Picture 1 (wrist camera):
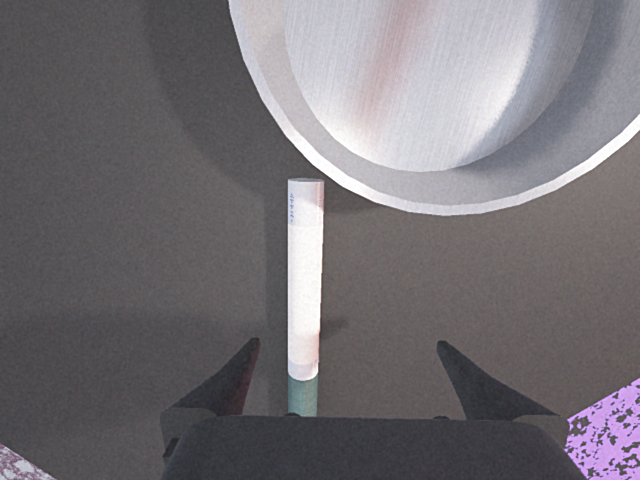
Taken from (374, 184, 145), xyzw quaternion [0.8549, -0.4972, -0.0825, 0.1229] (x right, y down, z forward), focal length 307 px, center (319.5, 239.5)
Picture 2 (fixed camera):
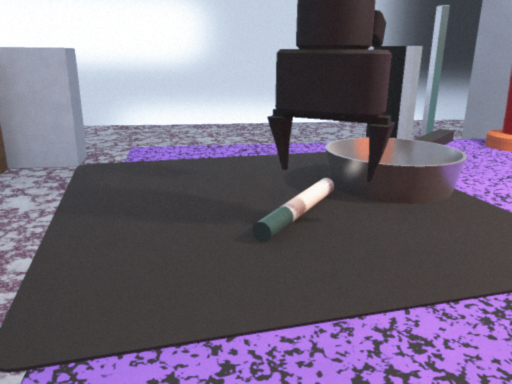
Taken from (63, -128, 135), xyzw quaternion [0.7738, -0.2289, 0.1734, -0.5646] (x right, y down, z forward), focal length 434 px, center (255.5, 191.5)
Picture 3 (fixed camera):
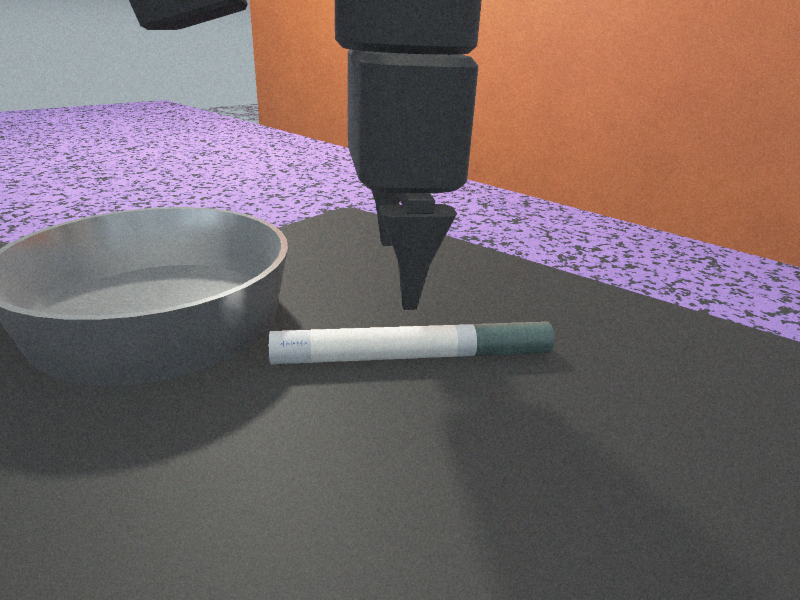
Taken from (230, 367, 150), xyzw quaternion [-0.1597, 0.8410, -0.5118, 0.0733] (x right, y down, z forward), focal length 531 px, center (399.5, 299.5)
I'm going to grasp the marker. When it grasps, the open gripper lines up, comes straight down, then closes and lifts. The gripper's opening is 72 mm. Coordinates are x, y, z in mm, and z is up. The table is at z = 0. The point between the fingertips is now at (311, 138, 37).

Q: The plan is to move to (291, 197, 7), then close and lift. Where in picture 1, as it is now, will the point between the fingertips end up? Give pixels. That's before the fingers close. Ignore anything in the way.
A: (220, 286)

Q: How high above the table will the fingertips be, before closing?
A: 7 mm

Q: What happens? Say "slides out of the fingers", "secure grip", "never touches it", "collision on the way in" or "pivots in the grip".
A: collision on the way in

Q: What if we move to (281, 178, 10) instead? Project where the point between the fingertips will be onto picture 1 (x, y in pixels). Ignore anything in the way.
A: (244, 321)

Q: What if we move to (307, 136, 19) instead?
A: (344, 328)
